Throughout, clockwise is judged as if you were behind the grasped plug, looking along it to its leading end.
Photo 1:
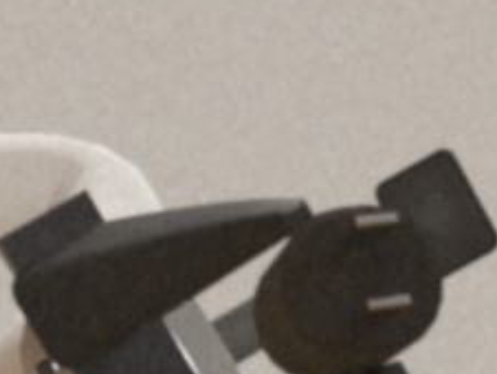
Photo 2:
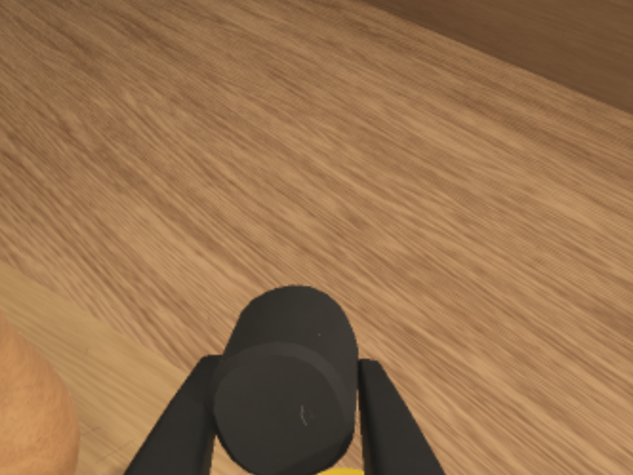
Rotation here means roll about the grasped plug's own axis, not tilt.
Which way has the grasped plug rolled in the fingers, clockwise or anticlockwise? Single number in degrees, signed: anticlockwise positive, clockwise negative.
24
